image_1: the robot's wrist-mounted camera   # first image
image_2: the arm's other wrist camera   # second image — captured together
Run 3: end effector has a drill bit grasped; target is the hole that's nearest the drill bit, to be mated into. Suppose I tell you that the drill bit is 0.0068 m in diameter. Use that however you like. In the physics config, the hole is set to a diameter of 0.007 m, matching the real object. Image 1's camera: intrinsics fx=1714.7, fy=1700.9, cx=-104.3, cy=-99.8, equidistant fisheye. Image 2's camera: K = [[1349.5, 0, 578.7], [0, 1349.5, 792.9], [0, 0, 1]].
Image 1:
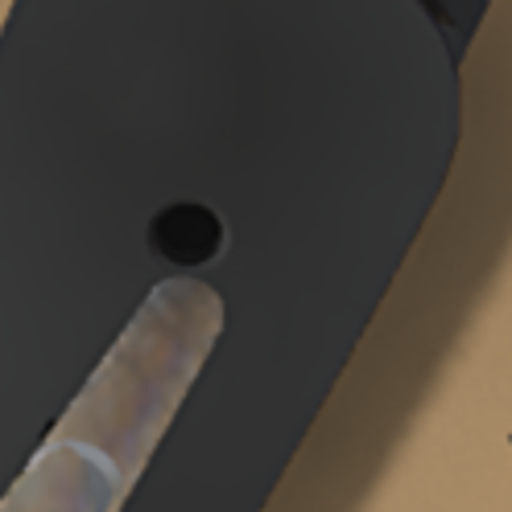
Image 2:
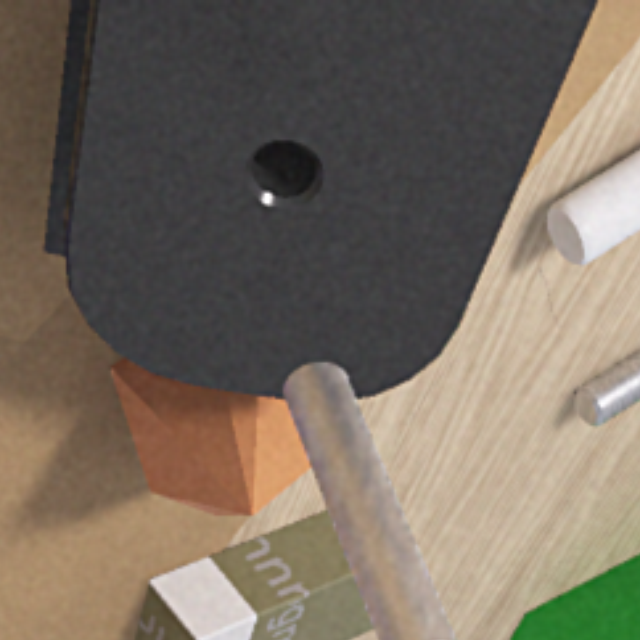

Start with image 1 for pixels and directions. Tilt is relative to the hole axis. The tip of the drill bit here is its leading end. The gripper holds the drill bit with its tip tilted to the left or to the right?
The tip is tilted to the right.

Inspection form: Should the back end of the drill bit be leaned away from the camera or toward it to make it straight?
The back end should be leaned 2° away from the camera.

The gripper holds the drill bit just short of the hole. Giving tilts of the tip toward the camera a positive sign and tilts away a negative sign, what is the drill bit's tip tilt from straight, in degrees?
-2°

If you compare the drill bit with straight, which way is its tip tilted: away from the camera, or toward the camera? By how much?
Away from the camera, 2 degrees

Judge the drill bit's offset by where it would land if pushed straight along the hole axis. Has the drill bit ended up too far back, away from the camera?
No
